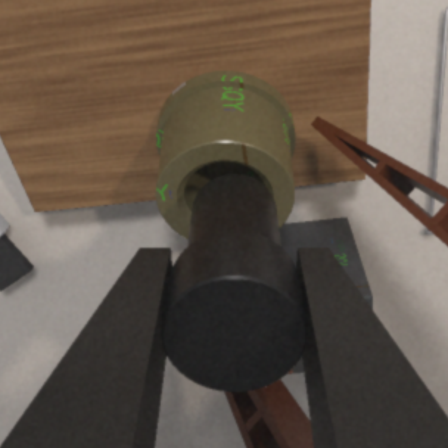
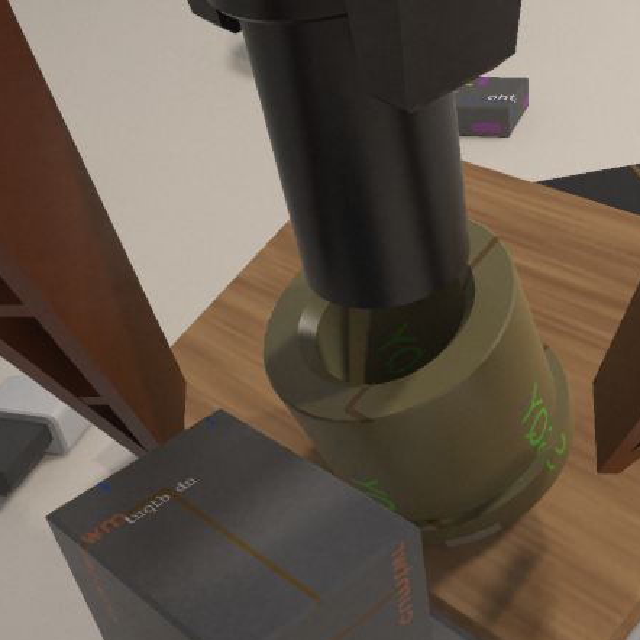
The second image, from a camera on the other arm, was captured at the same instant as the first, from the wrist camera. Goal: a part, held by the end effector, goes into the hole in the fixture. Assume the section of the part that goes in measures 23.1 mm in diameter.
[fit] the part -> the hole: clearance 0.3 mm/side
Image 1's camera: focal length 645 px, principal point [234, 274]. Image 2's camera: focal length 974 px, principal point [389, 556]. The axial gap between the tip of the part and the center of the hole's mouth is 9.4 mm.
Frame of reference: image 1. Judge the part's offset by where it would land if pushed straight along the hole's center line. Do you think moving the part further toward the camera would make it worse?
Yes
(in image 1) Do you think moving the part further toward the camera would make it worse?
Yes
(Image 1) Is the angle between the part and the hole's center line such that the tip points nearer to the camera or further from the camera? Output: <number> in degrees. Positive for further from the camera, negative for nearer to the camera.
15
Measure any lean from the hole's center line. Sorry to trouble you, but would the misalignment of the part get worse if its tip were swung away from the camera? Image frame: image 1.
Yes
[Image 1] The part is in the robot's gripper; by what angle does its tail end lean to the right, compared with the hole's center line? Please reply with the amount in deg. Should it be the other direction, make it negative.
0
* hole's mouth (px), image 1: [225, 199]
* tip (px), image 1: [234, 213]
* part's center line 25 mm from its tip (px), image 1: [234, 260]
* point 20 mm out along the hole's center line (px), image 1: [224, 248]
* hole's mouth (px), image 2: [383, 310]
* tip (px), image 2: [386, 257]
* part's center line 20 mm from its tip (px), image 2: [361, 114]
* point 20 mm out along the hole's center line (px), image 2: [329, 206]
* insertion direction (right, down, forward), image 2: [0.35, 0.47, 0.81]
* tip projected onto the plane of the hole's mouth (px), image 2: [409, 303]
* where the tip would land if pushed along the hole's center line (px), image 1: [234, 191]
